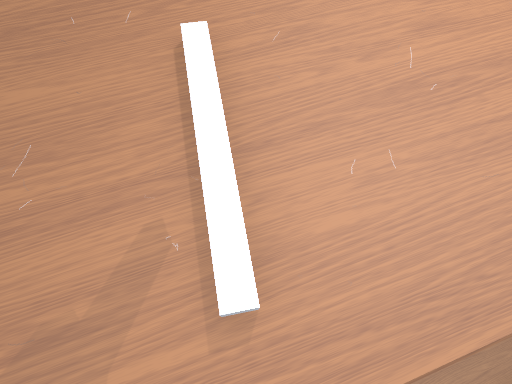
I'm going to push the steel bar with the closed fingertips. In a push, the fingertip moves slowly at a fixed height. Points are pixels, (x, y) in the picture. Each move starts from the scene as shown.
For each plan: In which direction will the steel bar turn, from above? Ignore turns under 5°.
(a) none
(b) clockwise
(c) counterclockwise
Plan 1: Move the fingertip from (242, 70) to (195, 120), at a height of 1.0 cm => c
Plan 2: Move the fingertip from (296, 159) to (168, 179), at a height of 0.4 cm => b
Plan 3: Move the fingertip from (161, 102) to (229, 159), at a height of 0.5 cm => a
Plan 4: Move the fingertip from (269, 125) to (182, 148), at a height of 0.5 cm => c
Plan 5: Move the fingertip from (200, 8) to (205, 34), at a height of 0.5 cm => a
